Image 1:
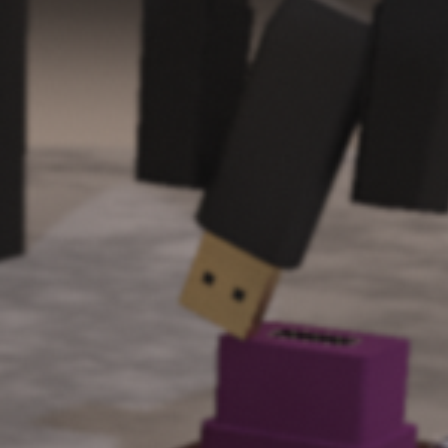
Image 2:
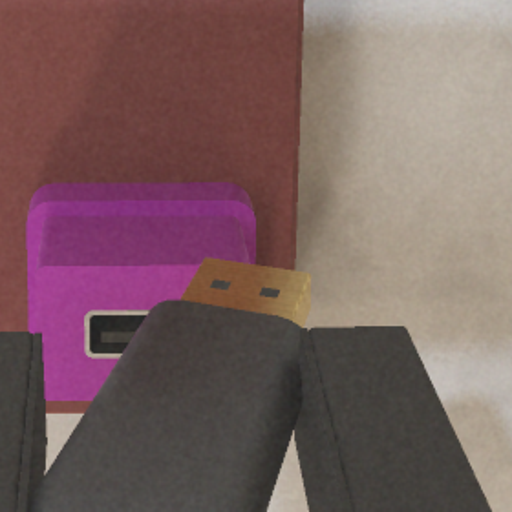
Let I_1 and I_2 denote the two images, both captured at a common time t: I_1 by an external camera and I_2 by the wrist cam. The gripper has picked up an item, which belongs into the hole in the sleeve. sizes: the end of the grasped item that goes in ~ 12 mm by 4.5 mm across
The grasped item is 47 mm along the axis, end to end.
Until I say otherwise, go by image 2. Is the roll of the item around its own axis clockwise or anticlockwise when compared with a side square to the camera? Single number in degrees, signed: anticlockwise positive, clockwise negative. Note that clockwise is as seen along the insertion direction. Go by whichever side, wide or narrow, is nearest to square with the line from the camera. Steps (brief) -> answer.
Across its tip, its midline runs from [204, 274] to [311, 291]
Square to the camera, that would run from [208, 256] to [306, 309]
So it's rolled about 22° anticlockwise
Answer: +22

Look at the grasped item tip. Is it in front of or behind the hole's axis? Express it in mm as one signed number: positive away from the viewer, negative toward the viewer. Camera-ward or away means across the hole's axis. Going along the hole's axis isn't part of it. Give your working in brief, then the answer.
Image 2: tip at [257, 282], hole at [143, 333]
Image 1: tip at [216, 320], hole at [314, 337]
Let g be the gap along the axis, d the offset away from image 2's camera, and s the offset to the right in image 2
s ≈ 13.3 mm
In image 2 it looks -4.9 mm out along the axis: 0.51 g + 0.86 d - 0.09 s = -4.9
In image 1 it looks 1.8 mm out along the axis: 0.98 g + 0.18 d + 0.05 s = 1.8
Solving: g = 2.2 mm, d = -5.6 mm
Answer: -5.6

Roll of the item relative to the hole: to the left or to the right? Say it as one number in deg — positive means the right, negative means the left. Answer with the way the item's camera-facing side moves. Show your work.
Across its tip, its midline runs from [204, 274] to [311, 291]
Matched to the hole, that would run from [204, 273] to [311, 291]
So it's rolled about 1° to the left
Answer: -1

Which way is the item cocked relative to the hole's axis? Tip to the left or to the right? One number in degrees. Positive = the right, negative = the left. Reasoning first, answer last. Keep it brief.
Tip at [257, 282]
30 mm back along its center line: [177, 448]
If it were straight, that would be at [301, 456]
The difference has a component of 121.4 px to the left
At about 11.81 px/mm, that's 121.4 / 11.81 = 10.3 mm
Its tail end leans asin(10.3 / 30) = 20° that way, so its tip points to the right
Answer: +20

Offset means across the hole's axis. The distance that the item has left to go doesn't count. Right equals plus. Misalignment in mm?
13.3 mm

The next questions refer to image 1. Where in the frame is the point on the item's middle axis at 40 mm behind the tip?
[318, 57]

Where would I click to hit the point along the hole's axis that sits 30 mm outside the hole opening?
[326, 126]

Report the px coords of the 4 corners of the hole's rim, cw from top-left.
[269, 334], [284, 330], [359, 340], [345, 345]

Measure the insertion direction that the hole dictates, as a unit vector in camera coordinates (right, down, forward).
[-0.03, 0.93, 0.36]

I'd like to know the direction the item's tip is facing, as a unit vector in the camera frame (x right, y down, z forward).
[-0.34, 0.81, 0.47]

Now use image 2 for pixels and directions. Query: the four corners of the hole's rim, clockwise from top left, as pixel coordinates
[89, 315], [198, 314], [197, 352], [89, 353]

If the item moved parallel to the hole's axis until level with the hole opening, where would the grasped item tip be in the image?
[254, 273]

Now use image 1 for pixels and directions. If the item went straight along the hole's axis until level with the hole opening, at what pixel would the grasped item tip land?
[216, 334]
